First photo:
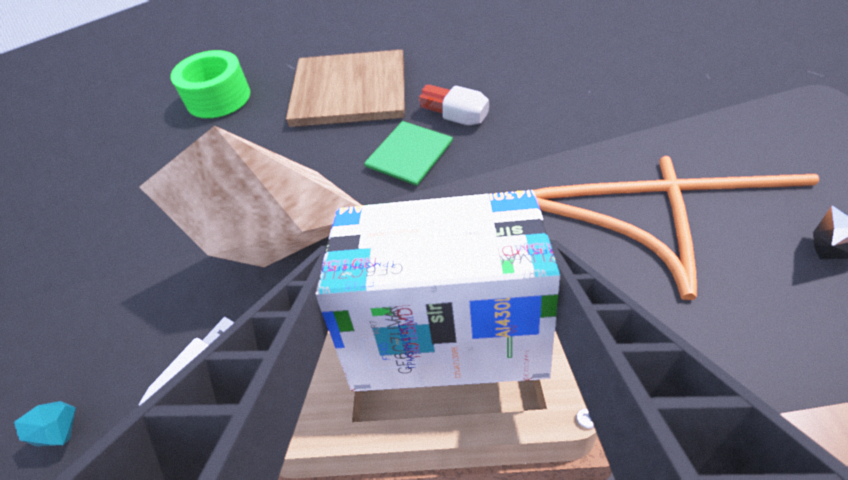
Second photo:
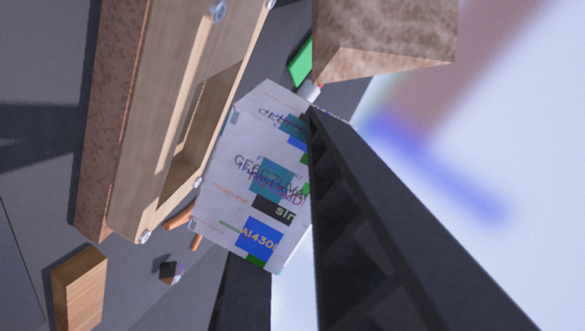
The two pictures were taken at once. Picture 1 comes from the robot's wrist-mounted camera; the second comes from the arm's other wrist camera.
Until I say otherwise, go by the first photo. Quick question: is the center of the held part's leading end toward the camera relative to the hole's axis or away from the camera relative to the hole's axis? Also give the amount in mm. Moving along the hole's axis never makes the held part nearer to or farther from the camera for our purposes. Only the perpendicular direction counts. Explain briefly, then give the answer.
The first photo: leading end at (447, 338), hole at (445, 365)
The second photo: leading end at (225, 152), hole at (199, 136)
Let g be the gap along the axis, d the offset away from the first photo's camera, and s the offset to the right in the first photo
s ≈ 1.3 mm
In the first photo it looks 7.9 mm out along the axis: 0.59 g + 0.81 d - 0.01 s = 7.9
In the second photo it looks 11.6 mm out along the axis: 0.97 g + 0.2 d + 0.15 s = 11.6
Solving: g = 11.5 mm, d = 1.4 mm
Answer: away, 1.4 mm

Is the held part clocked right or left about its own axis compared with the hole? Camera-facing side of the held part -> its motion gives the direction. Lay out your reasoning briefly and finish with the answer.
Across its leading end, its midline runs from (360, 344) to (536, 332)
Matched to the hole, that would run from (360, 347) to (536, 330)
So it's rolled about 2° left
Answer: left

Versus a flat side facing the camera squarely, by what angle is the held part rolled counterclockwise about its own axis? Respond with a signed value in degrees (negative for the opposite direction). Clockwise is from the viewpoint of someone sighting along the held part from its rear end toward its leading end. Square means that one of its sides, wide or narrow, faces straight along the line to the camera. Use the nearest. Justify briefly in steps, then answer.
Across its leading end, its midline runs from (360, 344) to (536, 332)
Square to the camera, that would run from (360, 350) to (535, 327)
So it's rolled about 4° clockwise
Answer: -4

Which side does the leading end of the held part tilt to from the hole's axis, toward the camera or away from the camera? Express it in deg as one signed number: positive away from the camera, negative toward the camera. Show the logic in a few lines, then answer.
If it were straight, the held part would be seen about 39° from end-on
It's seen about 39° from end-on
Its rear end leans 39 - 39 = 0°
Answer: 0
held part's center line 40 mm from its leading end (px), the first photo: (434, 239)
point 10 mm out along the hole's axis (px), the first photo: (443, 346)
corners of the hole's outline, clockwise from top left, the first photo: (360, 328), (524, 317), (547, 409), (351, 422)
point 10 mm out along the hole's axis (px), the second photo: (221, 149)
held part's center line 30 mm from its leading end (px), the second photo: (293, 188)
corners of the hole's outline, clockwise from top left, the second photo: (197, 84), (243, 58), (200, 167), (154, 212)
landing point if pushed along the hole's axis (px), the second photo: (199, 137)
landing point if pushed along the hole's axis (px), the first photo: (449, 361)

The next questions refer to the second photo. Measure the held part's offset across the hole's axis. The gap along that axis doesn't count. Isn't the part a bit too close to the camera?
No

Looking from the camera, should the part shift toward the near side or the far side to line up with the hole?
Near side
